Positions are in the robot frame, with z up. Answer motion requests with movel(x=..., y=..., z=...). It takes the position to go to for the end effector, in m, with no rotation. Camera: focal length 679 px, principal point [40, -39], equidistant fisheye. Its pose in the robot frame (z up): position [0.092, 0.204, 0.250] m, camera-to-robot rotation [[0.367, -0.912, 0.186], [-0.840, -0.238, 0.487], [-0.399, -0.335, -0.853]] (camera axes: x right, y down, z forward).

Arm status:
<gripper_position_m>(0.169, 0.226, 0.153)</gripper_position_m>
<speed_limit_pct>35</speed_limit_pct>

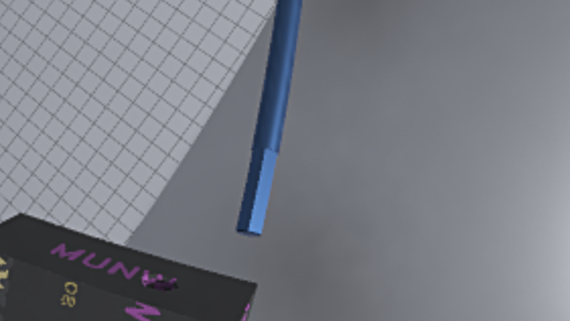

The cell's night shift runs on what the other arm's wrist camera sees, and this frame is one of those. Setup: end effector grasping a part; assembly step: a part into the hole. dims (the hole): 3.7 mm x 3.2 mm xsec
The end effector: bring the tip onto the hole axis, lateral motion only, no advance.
movel(x=0.167, y=0.233, z=0.159)
